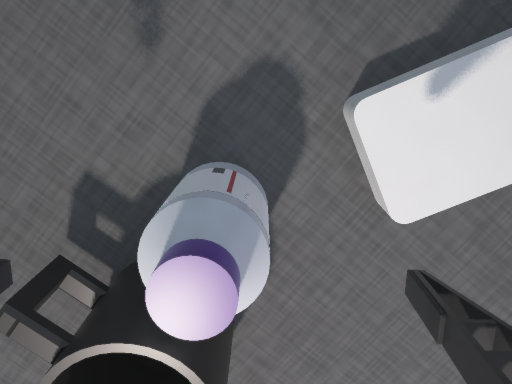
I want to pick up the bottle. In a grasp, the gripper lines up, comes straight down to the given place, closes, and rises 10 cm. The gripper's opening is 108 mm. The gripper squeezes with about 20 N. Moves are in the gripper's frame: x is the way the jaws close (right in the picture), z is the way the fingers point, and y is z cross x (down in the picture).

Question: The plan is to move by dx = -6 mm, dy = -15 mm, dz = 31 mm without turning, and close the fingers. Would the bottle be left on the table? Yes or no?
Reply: Yes

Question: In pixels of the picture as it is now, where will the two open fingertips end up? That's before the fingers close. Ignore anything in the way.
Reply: (40, 189) and (365, 196)

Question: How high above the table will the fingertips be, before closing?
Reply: 74 mm

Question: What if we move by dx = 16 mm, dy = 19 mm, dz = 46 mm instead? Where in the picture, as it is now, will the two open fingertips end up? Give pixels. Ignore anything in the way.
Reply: (123, 268) and (406, 275)

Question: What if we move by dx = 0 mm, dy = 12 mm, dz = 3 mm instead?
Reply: (22, 304) and (398, 314)

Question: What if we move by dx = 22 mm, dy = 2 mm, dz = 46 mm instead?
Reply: (135, 226) and (426, 233)

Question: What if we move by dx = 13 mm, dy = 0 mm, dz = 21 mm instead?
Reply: (87, 245) and (426, 253)
